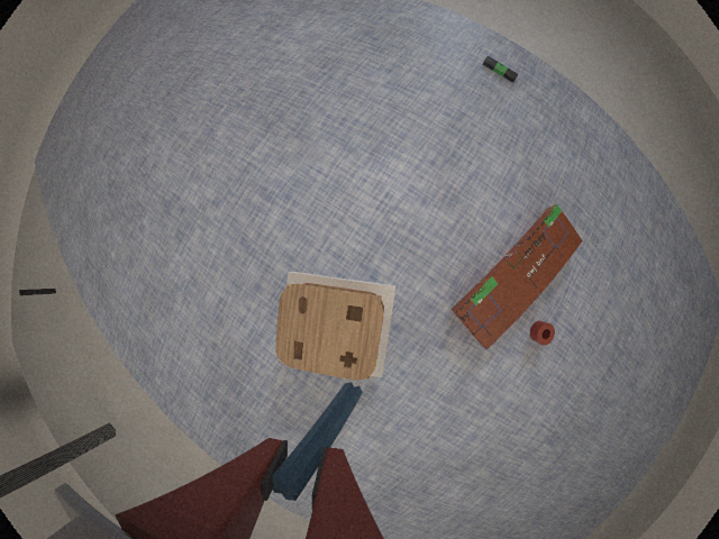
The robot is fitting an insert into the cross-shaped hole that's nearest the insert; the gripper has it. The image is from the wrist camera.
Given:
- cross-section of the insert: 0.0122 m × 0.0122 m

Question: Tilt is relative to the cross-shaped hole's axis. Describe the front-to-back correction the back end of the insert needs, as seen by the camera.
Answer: Leaning toward the camera
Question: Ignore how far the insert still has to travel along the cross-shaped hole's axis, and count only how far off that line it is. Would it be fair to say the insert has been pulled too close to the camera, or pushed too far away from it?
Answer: pushed
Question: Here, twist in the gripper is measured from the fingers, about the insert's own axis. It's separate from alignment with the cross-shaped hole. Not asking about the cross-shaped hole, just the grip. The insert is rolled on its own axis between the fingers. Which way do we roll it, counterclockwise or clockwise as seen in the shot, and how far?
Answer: Clockwise, 29°
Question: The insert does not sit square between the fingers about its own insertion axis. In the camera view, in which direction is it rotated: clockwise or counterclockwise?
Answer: Counterclockwise
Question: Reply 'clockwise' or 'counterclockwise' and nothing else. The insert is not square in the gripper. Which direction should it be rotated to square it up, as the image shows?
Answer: clockwise
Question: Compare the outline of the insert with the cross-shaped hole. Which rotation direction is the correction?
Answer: Clockwise
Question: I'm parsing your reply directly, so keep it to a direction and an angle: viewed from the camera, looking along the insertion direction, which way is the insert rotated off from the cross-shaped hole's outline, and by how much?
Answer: counterclockwise 30°
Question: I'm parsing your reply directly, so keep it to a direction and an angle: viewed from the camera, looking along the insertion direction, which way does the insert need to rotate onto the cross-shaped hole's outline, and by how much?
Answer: clockwise 30°
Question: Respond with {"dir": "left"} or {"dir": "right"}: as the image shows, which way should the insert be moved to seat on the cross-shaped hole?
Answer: {"dir": "left"}
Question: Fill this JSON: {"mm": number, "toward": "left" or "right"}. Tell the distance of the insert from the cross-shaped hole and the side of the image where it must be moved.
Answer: {"mm": 9.9, "toward": "left"}
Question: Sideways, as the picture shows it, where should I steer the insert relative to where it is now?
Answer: Further left
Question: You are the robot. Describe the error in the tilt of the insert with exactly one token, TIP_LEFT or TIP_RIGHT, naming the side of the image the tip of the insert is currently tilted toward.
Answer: TIP_RIGHT
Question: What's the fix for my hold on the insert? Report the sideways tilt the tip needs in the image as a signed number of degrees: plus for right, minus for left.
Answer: -8°
